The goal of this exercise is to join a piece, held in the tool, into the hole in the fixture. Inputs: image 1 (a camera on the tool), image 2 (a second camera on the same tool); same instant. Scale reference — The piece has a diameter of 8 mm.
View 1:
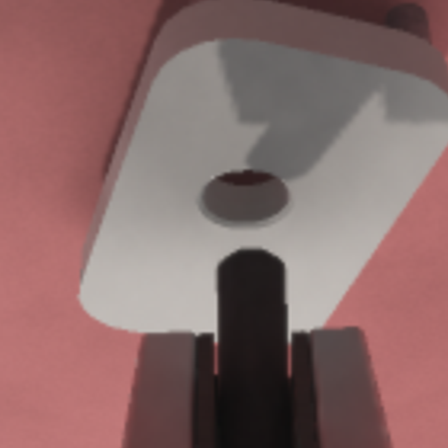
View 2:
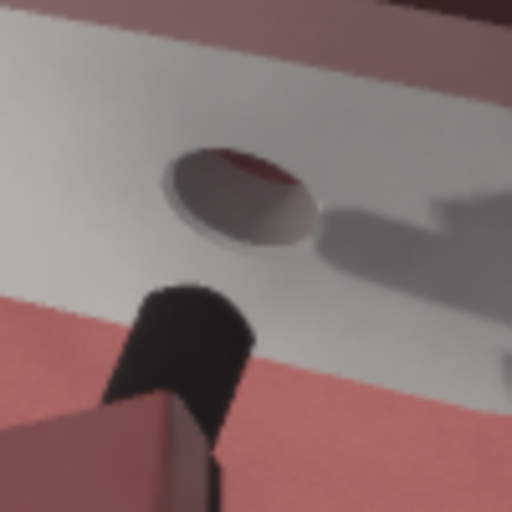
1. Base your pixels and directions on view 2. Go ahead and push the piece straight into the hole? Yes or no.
Yes. It's lined up and straight, so guide it straight in.
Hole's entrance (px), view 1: [246, 200]
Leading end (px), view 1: [250, 260]
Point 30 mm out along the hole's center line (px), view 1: [251, 425]
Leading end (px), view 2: [204, 309]
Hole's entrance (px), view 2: [242, 205]
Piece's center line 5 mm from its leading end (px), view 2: [179, 370]
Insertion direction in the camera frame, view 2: [0.36, -0.80, 0.47]
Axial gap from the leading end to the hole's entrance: 8.7 mm
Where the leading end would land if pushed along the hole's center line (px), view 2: [244, 209]
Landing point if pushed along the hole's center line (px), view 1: [249, 200]
